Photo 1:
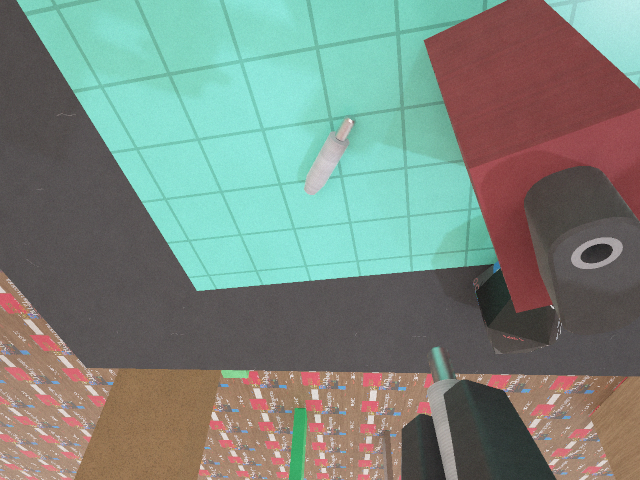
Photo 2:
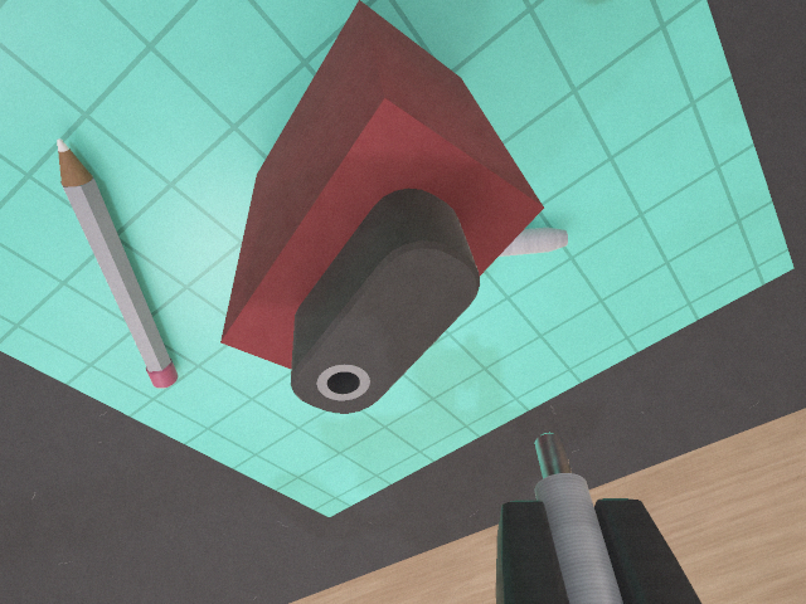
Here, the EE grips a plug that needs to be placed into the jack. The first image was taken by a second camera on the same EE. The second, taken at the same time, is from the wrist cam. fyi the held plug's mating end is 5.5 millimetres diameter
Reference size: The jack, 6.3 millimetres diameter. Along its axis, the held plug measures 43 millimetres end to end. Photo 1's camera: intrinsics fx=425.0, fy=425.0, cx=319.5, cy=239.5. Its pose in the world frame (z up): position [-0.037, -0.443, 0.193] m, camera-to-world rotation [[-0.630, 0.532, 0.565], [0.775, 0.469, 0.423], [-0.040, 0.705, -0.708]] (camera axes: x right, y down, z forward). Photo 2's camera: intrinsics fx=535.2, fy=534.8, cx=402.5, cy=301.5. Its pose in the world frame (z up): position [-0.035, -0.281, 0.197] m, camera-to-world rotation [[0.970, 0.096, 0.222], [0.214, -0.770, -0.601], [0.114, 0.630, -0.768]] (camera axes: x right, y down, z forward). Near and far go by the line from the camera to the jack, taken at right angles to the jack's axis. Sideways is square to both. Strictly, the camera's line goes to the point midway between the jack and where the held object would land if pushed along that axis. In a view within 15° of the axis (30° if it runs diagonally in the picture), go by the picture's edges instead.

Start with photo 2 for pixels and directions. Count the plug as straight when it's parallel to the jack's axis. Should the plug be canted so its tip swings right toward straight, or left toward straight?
Left

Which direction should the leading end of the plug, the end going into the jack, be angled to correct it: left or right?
left

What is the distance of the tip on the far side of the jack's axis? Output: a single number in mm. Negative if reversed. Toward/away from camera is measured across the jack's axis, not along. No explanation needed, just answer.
20.7

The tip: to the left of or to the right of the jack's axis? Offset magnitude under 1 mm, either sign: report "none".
Right

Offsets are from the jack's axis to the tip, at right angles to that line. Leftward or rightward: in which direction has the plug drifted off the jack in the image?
Rightward

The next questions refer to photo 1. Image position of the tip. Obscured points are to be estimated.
(437, 351)

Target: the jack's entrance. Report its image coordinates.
(596, 253)

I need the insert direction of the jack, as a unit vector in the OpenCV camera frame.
[0.04, -0.70, 0.71]

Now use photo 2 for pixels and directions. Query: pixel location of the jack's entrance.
(343, 382)

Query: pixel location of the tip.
(547, 438)

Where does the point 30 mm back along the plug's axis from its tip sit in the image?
(588, 596)

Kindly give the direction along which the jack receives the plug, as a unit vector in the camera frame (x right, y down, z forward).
[-0.11, -0.63, 0.77]

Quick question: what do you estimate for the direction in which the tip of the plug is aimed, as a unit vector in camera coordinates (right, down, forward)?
[-0.01, -0.63, 0.77]

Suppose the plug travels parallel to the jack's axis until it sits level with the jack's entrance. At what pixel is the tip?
(536, 409)

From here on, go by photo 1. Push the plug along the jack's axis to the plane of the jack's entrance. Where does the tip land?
(432, 326)

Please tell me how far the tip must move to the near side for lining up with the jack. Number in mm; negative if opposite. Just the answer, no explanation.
12.6

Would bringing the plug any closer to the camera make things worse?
No
